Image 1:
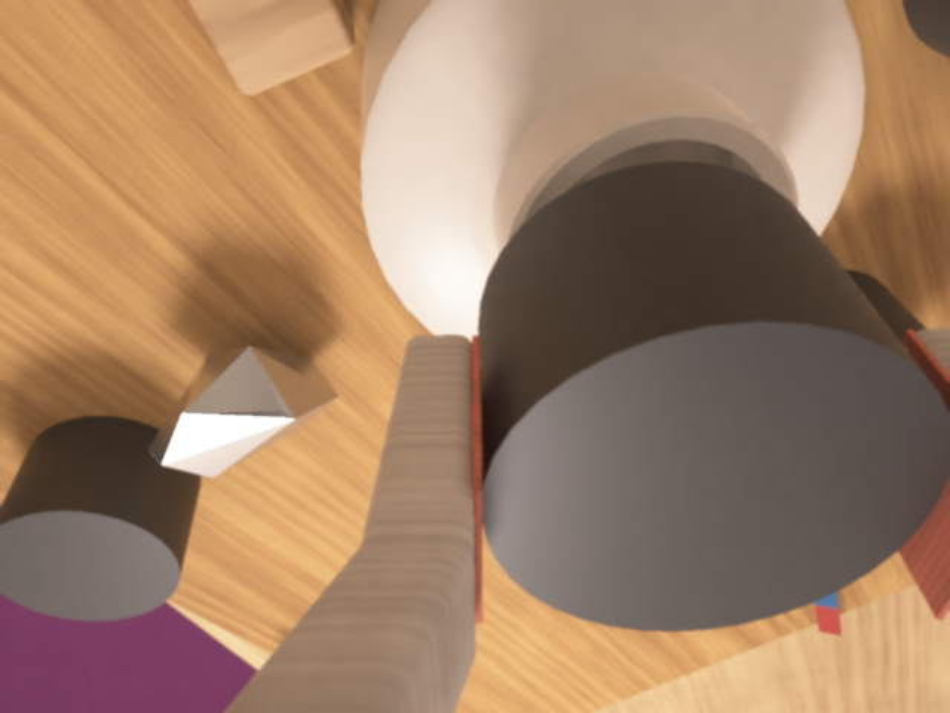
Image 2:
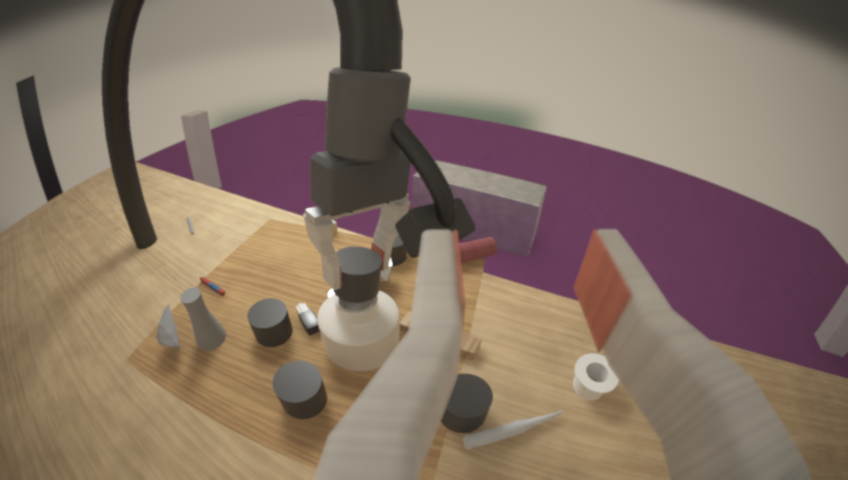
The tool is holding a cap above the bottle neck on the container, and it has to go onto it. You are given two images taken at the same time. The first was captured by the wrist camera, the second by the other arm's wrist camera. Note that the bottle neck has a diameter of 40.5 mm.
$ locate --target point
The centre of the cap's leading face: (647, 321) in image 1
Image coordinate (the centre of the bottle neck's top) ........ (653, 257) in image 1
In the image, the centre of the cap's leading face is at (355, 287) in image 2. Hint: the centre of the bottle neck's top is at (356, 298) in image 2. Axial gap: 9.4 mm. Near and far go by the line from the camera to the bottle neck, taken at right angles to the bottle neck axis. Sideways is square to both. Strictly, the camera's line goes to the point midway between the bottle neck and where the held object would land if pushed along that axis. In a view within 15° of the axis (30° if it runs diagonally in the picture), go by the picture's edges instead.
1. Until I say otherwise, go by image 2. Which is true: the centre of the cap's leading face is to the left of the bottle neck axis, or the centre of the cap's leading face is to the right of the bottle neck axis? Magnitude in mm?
1.0 mm right
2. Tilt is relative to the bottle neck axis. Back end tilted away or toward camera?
away
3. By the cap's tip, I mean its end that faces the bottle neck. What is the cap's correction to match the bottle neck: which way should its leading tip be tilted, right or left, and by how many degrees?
Right, 6 degrees
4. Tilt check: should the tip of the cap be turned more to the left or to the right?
right
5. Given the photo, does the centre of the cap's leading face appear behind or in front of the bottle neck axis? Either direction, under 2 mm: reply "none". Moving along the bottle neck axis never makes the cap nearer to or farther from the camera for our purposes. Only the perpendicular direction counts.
Behind
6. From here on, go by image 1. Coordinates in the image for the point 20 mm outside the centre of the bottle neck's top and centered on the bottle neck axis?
(705, 348)
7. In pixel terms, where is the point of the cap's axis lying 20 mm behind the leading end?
(682, 430)
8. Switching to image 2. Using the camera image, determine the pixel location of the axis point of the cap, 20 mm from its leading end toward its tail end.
(356, 269)
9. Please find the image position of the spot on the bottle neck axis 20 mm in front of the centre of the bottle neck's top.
(354, 282)
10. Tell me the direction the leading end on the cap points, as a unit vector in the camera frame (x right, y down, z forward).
[-0.14, 0.85, 0.50]
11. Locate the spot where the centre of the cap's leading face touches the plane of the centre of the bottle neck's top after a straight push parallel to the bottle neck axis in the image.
(356, 295)
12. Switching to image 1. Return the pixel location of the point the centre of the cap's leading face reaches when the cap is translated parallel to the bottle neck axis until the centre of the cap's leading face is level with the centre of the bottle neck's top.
(626, 281)
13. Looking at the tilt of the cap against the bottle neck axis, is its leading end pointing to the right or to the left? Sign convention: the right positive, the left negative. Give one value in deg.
5
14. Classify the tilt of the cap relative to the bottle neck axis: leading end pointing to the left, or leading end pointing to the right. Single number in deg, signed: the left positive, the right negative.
-5
